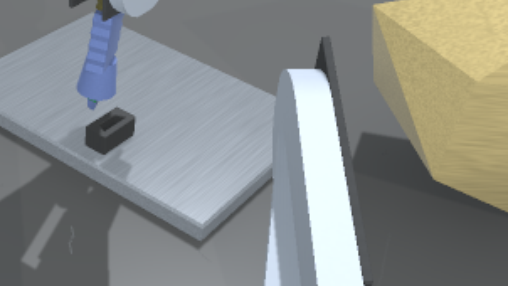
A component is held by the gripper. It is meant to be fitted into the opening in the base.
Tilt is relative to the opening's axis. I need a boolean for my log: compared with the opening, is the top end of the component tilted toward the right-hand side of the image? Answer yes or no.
yes

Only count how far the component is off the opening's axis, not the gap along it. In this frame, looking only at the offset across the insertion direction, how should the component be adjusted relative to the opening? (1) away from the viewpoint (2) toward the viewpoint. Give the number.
2

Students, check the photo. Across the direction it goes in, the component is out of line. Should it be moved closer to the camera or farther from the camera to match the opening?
Closer

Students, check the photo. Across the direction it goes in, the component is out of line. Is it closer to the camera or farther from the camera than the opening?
Farther

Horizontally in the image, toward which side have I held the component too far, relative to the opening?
The left.

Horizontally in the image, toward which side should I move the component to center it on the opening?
The right.

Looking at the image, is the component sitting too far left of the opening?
Yes

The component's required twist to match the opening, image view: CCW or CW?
CW
